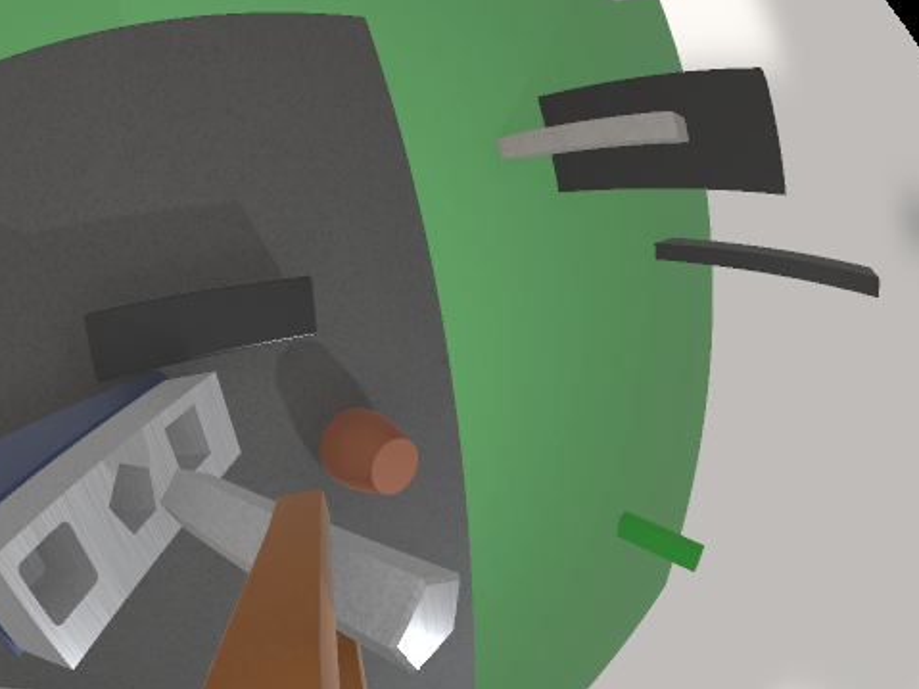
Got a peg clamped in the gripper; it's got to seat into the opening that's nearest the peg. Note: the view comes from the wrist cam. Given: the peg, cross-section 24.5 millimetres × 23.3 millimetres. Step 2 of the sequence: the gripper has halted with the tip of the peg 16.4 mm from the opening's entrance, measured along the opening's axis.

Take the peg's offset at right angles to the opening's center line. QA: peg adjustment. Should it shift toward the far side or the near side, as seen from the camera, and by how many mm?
Near side, 14.5 mm
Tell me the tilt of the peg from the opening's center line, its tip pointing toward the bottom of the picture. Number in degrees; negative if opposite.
-14
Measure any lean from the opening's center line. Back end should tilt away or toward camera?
away
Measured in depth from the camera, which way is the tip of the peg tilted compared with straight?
Away from the camera
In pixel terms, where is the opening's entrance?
(134, 496)
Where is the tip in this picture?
(188, 495)
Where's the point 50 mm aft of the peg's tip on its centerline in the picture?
(254, 533)
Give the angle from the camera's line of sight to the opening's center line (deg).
47°
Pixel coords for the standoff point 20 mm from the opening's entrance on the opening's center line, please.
(173, 495)
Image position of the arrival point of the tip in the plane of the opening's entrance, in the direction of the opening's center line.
(157, 496)
